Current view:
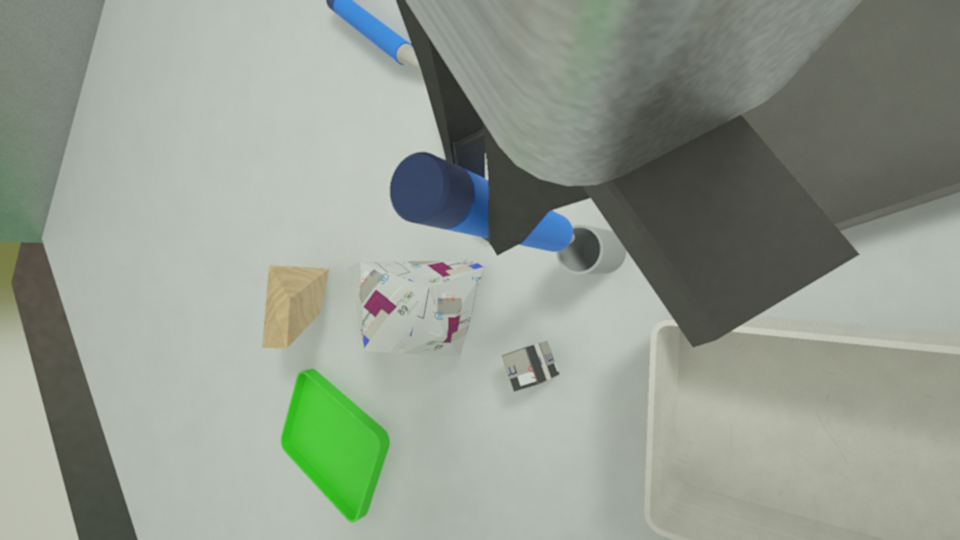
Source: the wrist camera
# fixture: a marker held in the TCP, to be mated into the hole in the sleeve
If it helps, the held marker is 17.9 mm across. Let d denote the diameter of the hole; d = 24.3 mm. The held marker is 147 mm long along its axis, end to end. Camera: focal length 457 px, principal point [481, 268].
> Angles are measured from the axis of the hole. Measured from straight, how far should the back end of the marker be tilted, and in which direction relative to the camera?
7°, away from the camera

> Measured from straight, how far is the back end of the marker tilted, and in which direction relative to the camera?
7°, toward the camera

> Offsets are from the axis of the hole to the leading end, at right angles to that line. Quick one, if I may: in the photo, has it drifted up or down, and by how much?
Up, 5.1 mm

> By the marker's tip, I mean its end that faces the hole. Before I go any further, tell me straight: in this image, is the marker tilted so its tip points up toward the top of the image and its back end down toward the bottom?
No

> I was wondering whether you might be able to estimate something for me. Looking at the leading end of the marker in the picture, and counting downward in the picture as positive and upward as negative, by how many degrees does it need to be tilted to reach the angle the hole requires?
-3°

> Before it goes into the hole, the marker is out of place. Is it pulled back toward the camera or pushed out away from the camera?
Pushed out
